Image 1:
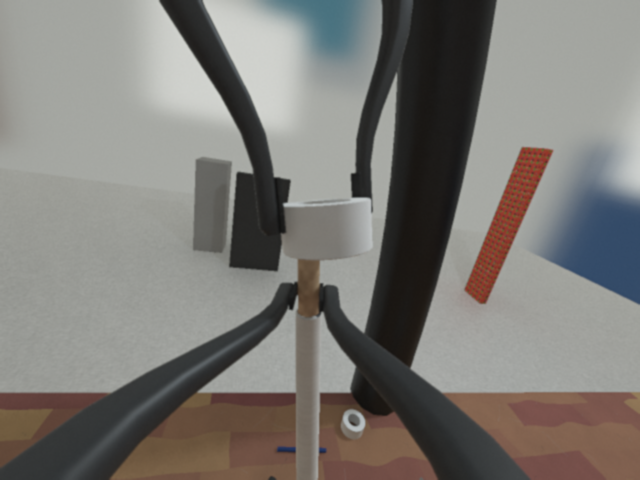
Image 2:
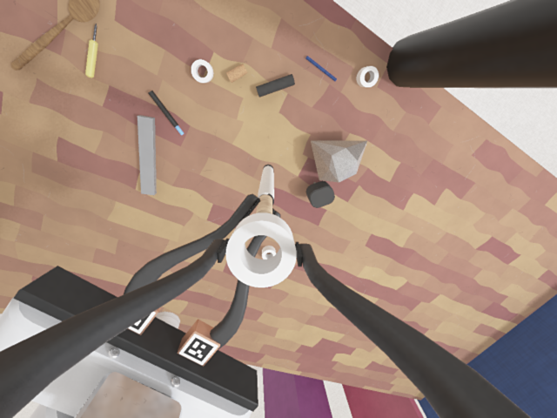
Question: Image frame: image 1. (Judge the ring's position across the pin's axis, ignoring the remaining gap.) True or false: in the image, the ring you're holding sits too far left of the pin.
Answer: False

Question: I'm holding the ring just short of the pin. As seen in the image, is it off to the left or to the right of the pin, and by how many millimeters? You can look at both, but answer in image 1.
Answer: To the right, 6 mm

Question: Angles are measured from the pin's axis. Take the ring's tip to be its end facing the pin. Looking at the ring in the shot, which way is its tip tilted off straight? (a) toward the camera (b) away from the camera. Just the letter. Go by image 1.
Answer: a

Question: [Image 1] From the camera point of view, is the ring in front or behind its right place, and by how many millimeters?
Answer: In front, 9 mm

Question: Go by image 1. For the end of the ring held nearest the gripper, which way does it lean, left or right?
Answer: left
